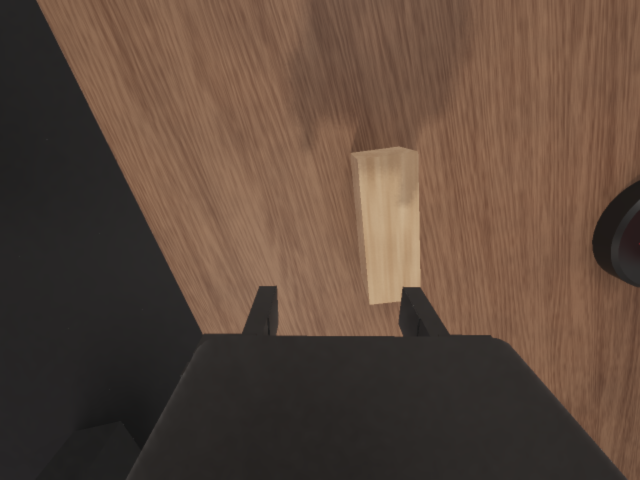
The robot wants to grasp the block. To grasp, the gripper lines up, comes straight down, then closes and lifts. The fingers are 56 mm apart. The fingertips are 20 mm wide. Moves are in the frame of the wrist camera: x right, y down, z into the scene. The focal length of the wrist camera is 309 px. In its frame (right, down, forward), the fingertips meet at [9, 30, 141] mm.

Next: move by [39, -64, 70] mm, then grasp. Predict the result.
It's held firmly, and lifts cleanly.

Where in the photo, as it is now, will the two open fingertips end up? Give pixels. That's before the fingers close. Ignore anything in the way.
[348, 189] and [430, 190]
